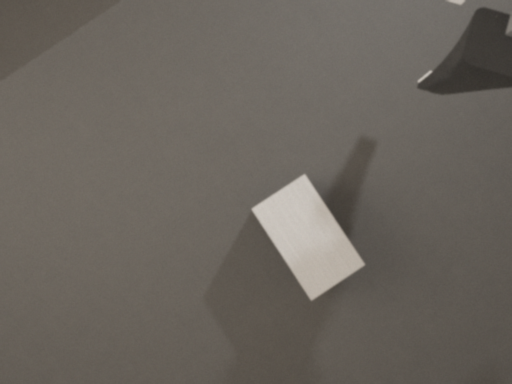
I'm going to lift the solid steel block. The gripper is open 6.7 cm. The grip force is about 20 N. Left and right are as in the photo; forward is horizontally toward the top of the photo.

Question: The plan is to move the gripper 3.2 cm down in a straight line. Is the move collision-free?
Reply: Yes
